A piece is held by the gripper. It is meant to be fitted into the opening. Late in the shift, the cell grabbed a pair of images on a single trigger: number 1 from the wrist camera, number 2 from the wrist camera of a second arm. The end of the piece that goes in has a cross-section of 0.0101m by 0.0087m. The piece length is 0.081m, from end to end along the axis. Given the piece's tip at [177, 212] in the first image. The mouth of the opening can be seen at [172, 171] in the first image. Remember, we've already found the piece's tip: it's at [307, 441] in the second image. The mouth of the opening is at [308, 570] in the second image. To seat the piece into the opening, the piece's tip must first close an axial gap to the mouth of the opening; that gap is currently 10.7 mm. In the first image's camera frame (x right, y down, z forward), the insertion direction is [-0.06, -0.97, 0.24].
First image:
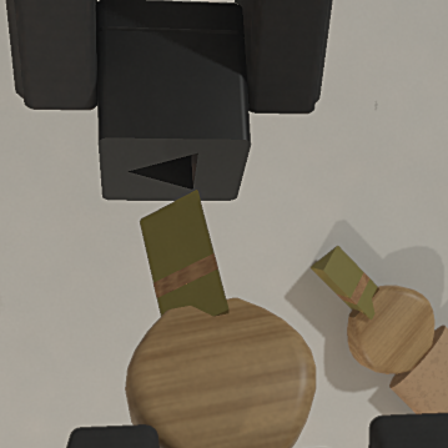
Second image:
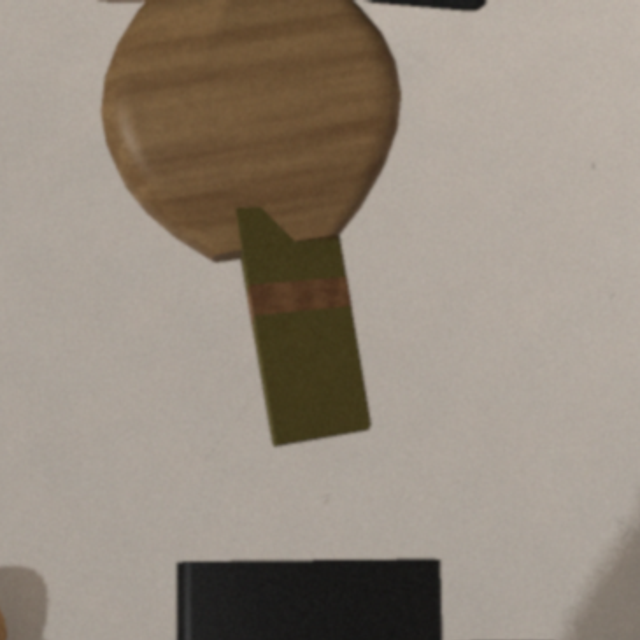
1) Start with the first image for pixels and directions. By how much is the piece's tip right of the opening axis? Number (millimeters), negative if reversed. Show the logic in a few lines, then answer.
Tip at [177, 212], opening at [172, 171]
Gap along the axis ≈ 10.7 mm
Pushed straight in, it lands at [175, 146]
Its miss has a component of 3.4 px right
Scale that way ≈ 6.51 px/mm
Offset = 3.4 / 6.51 = 0.5 mm
Answer: 0.5
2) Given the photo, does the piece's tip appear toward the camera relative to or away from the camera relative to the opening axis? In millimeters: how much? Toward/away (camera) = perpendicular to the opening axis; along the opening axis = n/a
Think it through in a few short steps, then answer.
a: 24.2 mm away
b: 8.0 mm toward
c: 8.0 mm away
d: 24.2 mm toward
The first image: tip at [177, 212], opening at [172, 171]
The second image: tip at [307, 441], opening at [308, 570]
Let g be the gap along the axis, d the offset away from the first image's camera, and s the offset to the right in the first image
s ≈ 0.5 mm
In the first image it looks 5.8 mm out along the axis: 0.89 g + 0.46 d = 5.8
In the second image it looks 11.4 mm out along the axis: 1.0 g - 0.09 d + 0.01 s = 11.4
Solving: g = 10.7 mm, d = -8.0 mm
Answer: b
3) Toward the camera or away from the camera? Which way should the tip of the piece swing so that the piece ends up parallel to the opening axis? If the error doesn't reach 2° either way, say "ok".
toward
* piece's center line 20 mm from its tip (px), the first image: [207, 331]
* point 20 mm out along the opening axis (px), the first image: [177, 291]
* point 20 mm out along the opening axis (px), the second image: [306, 361]
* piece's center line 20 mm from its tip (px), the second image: [268, 212]
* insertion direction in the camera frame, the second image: [0.01, 0.99, -0.12]
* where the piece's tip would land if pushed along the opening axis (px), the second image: [308, 562]
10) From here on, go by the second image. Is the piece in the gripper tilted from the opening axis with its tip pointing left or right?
right
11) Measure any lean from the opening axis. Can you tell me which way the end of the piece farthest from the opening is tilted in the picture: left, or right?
Left
